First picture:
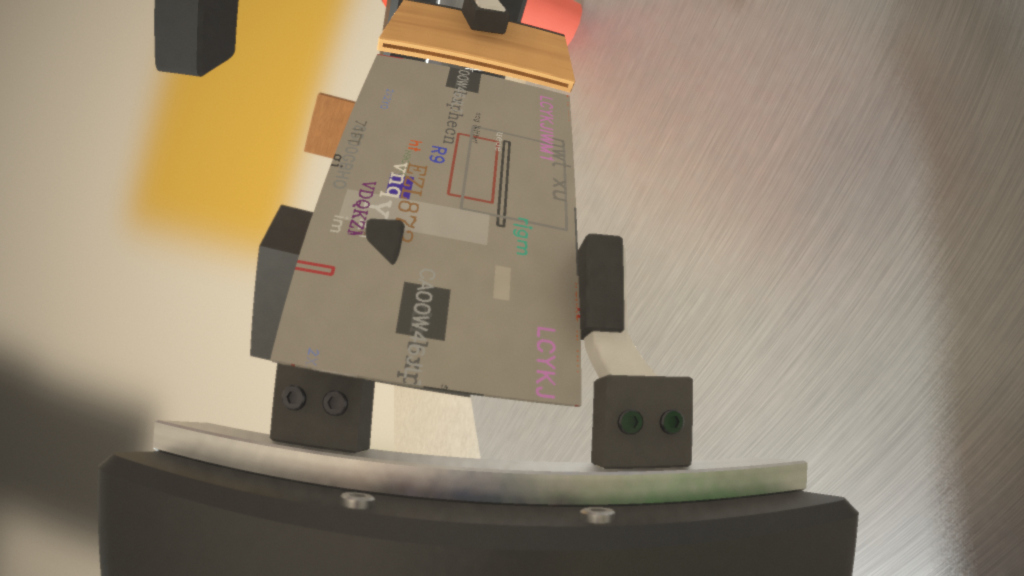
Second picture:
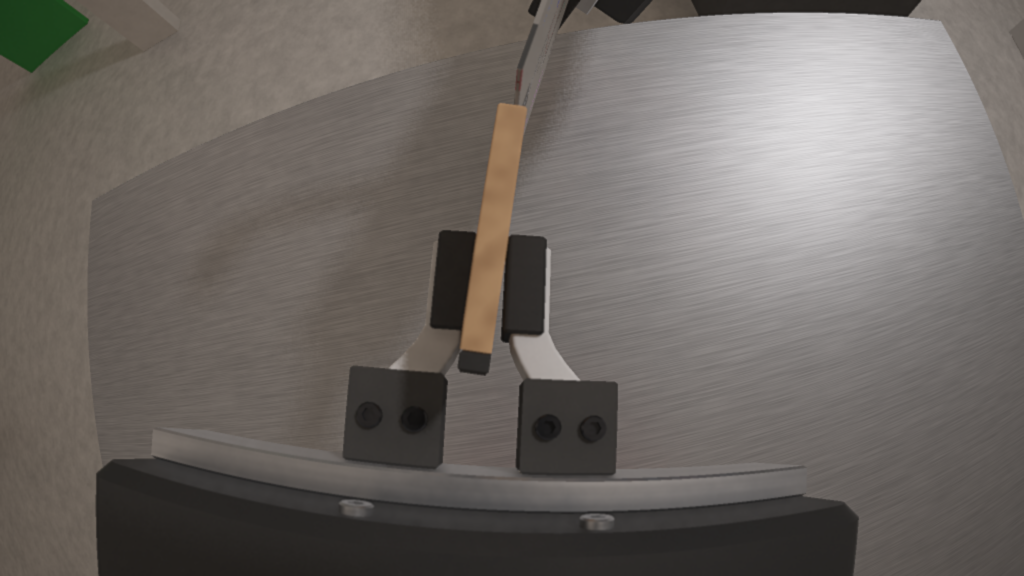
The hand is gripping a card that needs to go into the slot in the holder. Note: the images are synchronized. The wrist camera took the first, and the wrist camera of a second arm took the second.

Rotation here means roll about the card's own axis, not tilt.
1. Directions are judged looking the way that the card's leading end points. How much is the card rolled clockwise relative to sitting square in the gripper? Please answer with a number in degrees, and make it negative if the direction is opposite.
11
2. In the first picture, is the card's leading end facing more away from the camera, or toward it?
Away
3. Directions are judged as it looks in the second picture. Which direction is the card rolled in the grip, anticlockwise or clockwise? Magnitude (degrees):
Anticlockwise, 11°
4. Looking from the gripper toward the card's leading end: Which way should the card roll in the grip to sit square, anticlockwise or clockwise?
Anticlockwise
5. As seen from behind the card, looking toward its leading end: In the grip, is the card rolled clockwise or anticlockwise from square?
Clockwise
